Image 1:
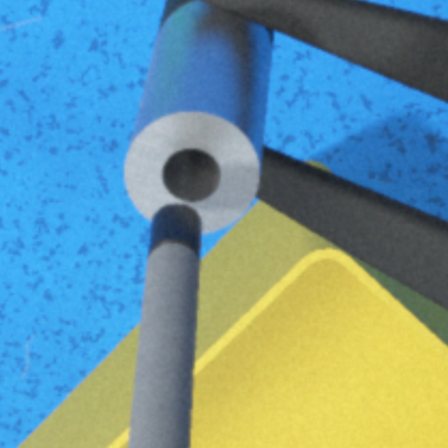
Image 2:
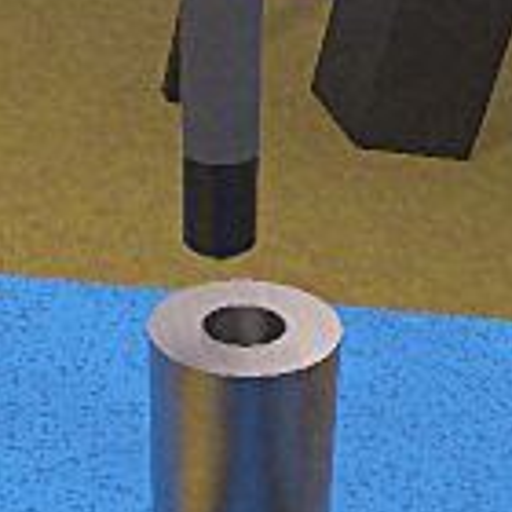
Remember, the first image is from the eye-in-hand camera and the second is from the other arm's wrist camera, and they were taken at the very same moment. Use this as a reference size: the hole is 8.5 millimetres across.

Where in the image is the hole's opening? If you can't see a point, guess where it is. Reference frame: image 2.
(244, 325)
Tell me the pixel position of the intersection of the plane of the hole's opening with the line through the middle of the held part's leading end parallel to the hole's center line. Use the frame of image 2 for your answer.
(218, 324)
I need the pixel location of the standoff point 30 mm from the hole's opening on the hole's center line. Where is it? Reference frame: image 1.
(169, 297)
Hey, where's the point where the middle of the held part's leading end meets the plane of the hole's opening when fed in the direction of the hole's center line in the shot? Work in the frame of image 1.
(182, 189)
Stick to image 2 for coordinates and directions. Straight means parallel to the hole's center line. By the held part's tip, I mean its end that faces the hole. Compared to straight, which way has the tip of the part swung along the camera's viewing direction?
Away from the camera
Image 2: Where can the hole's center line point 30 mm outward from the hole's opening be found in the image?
(250, 32)
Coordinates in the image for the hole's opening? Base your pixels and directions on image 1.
(191, 175)
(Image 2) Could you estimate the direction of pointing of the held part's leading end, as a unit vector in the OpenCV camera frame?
[0.04, 0.85, 0.53]
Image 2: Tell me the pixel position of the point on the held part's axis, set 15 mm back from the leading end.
(221, 104)
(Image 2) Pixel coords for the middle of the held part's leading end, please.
(219, 247)
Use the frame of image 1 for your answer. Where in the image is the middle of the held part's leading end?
(176, 221)
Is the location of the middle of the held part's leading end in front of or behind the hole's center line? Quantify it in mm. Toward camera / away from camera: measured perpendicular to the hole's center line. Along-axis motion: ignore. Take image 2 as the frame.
0.1 mm behind
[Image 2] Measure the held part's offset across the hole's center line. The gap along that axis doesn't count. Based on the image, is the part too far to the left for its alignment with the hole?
Yes
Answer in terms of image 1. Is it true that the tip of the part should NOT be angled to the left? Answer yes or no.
yes
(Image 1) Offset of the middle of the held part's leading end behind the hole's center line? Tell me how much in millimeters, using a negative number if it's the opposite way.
+2.4
